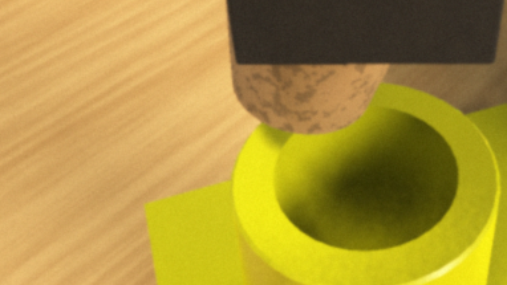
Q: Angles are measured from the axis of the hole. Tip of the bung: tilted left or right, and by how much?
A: Left by 11°
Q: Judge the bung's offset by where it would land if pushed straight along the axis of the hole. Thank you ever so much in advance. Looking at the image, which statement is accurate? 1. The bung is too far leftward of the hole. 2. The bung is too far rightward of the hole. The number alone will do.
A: 1
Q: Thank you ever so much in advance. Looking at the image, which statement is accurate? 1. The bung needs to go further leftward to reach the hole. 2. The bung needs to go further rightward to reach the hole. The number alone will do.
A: 2
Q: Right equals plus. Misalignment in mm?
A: -6.8 mm
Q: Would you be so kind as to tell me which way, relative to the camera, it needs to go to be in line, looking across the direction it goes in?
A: Toward the camera
